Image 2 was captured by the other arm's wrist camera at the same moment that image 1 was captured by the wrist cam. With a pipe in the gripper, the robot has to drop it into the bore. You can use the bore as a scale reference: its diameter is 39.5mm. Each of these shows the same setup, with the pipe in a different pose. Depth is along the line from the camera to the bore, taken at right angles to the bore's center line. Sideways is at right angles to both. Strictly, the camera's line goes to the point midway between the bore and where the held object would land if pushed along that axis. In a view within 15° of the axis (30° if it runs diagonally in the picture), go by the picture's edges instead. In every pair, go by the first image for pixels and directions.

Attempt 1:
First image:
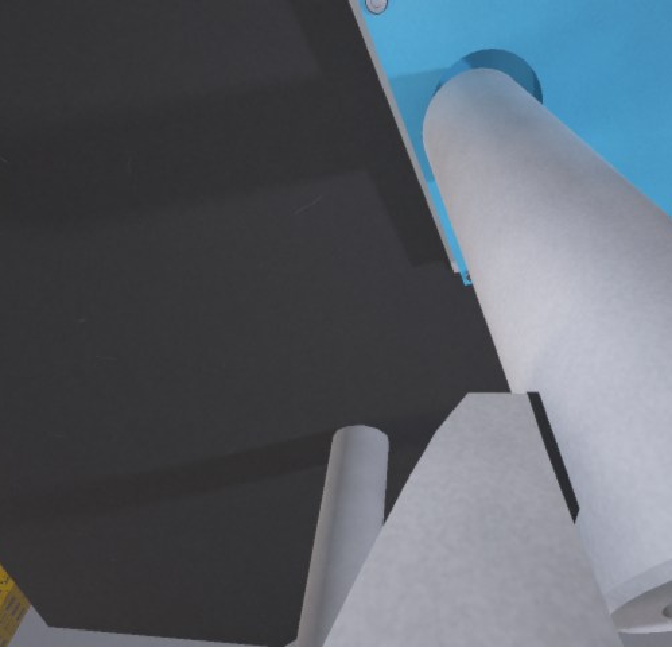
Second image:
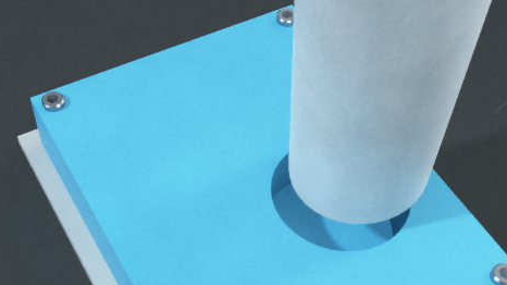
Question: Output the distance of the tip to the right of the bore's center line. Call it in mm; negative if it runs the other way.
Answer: -4.5
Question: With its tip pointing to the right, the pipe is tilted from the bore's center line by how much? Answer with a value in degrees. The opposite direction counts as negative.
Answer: -8
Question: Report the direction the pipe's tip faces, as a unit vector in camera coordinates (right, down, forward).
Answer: [-0.12, -0.68, 0.72]

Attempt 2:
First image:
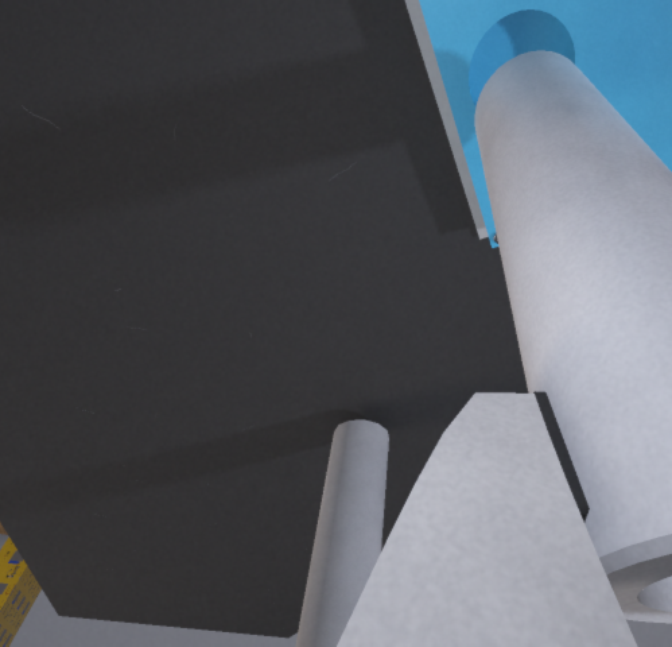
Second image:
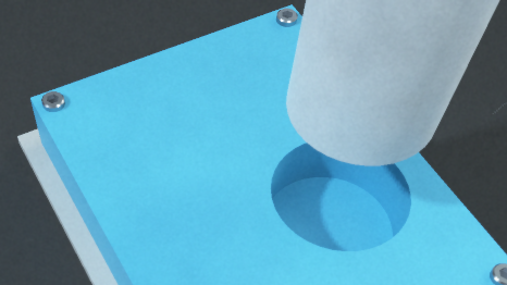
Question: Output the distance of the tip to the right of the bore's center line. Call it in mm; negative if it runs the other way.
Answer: -3.4
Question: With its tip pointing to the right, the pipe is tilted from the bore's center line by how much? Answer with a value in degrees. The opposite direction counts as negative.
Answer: 0
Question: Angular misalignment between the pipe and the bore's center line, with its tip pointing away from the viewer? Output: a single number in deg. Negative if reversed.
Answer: 0
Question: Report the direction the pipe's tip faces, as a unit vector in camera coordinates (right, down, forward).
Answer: [0.02, -0.71, 0.70]

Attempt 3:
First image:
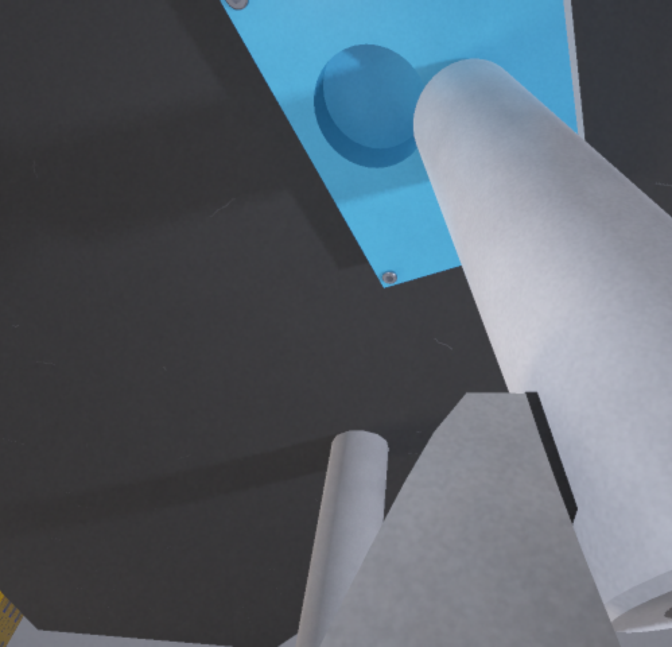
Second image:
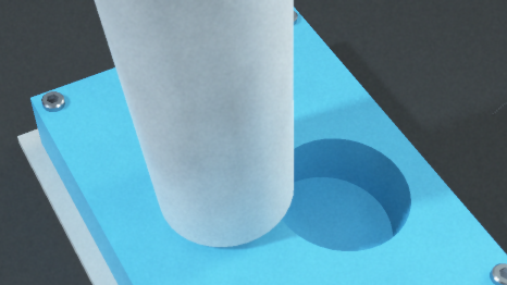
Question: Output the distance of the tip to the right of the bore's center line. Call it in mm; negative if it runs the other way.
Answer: +32.9
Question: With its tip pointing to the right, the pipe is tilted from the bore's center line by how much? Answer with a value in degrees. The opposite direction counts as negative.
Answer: -9
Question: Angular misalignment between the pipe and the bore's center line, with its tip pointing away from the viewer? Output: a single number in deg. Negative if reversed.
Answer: +1
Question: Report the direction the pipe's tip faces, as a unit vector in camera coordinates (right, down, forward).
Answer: [-0.15, -0.69, 0.71]

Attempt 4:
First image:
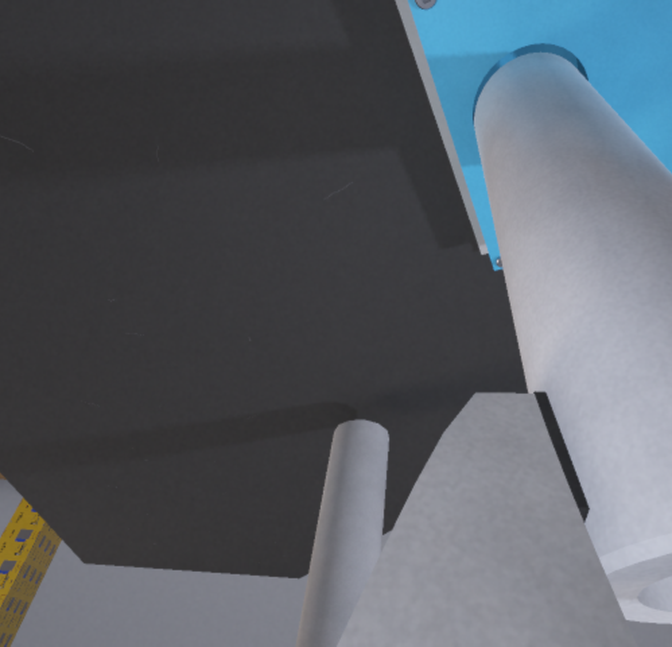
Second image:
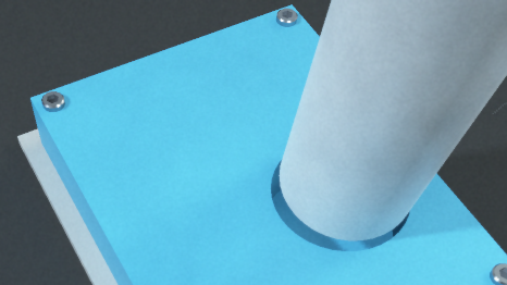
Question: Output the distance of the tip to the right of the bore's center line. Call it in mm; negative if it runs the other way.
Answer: -0.8
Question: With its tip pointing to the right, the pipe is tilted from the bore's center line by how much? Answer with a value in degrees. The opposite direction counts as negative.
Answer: -3
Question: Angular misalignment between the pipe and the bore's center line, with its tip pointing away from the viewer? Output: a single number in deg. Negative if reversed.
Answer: +6
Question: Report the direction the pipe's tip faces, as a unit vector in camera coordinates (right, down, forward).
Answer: [0.02, -0.71, 0.71]

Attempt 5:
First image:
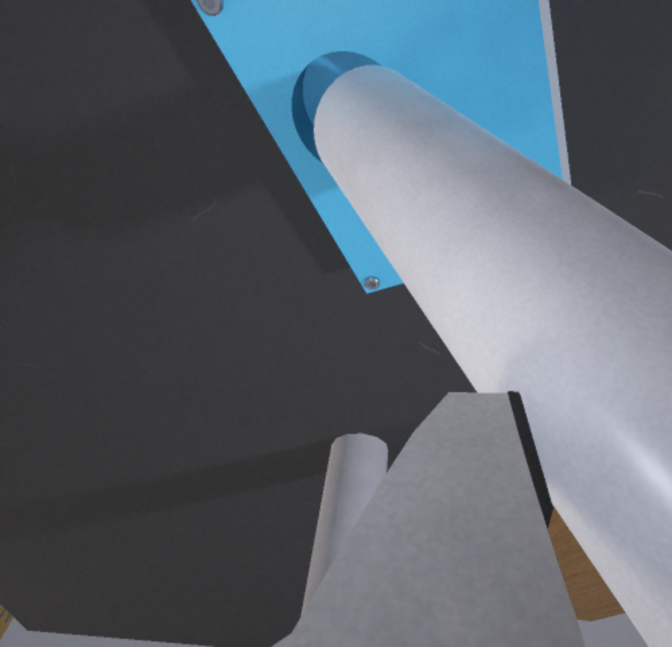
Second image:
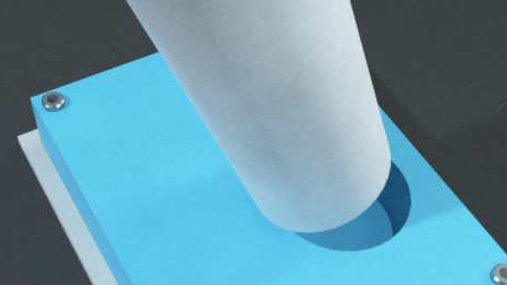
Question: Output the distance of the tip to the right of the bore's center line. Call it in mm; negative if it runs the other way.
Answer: +7.8
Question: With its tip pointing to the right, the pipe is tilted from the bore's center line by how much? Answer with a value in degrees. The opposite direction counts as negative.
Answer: -23
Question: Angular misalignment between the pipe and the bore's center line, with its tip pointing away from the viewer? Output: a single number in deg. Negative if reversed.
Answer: +11
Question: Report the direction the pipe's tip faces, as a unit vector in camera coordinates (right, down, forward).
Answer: [-0.41, -0.64, 0.65]
